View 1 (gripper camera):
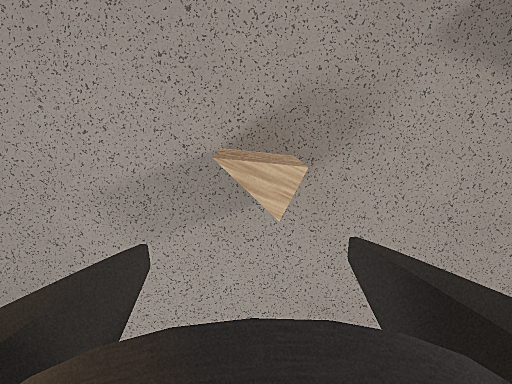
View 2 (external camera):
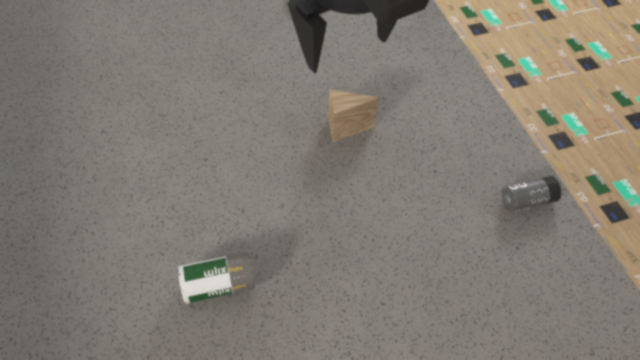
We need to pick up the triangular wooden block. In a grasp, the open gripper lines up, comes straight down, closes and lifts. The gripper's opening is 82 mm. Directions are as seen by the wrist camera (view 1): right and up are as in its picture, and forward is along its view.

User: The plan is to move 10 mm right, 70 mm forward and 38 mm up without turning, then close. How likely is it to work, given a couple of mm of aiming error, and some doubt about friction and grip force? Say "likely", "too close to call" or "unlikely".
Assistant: likely

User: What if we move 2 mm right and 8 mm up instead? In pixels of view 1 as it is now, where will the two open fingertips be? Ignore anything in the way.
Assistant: [153, 235] and [352, 229]

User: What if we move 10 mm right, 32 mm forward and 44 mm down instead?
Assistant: [193, 322] and [346, 316]

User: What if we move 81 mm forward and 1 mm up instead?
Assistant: [195, 226] and [308, 222]

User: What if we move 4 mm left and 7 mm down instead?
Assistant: [139, 271] and [338, 264]
